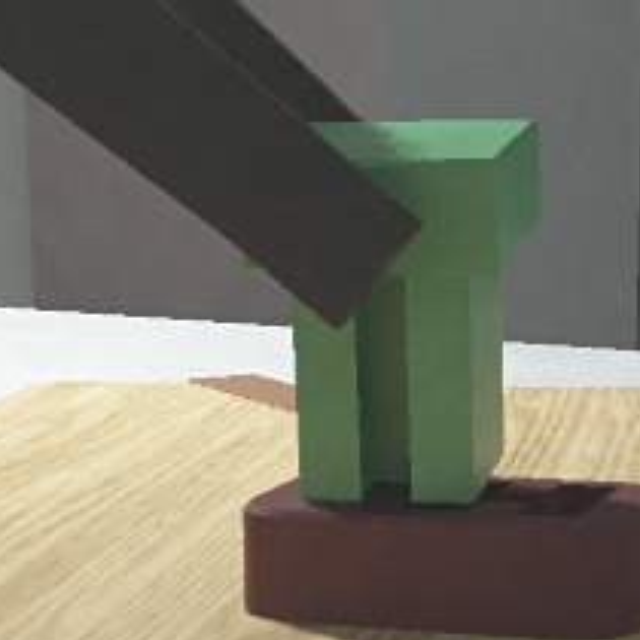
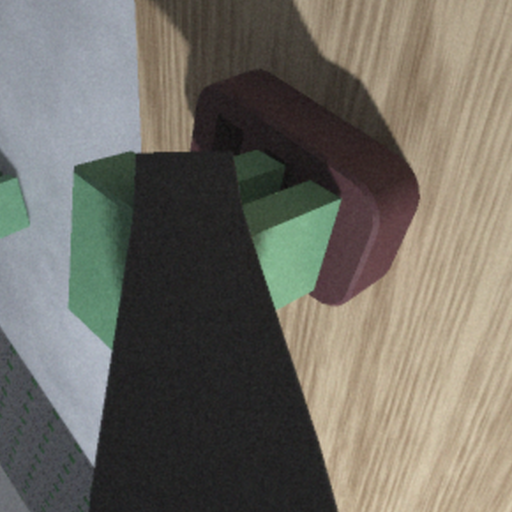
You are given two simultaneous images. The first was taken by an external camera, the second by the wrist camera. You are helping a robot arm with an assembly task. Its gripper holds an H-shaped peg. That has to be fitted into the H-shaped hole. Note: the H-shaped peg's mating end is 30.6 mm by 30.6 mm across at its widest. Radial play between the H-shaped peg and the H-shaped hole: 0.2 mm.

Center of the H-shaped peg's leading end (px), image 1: (405, 481)
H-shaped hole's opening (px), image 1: (513, 497)
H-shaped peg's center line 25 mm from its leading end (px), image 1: (400, 343)
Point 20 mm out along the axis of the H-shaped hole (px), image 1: (514, 383)
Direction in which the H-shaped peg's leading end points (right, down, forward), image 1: [0.05, 0.92, 0.38]
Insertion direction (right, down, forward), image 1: [0.01, 0.96, 0.27]
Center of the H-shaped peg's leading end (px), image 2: (288, 219)
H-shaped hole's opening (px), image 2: (245, 182)
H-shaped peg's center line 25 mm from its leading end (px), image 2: (227, 244)
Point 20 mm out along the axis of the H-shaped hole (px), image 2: (195, 205)
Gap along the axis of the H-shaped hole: 1.9 mm
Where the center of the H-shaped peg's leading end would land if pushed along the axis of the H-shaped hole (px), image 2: (292, 216)
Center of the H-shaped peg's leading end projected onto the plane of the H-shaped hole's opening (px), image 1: (405, 492)

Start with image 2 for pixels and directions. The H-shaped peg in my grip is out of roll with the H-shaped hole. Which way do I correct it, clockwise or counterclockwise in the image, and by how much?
Clockwise, by 6°.

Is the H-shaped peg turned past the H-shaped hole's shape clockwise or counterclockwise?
counterclockwise

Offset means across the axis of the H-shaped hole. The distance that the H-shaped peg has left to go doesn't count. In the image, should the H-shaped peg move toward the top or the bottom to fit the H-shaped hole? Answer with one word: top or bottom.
top

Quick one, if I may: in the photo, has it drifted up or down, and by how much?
Down, 15.4 mm

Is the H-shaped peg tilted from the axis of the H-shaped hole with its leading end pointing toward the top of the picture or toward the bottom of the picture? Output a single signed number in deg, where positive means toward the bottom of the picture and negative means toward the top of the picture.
4

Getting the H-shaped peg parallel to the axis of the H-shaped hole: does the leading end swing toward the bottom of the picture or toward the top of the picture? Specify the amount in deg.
Up, 4°

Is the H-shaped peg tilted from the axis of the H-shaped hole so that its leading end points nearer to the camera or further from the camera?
Further

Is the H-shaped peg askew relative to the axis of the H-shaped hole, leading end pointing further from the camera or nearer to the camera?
Further

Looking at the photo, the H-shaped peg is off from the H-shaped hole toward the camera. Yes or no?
Yes

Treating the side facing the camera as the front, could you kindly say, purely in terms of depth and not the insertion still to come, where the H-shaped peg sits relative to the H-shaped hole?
In front of it
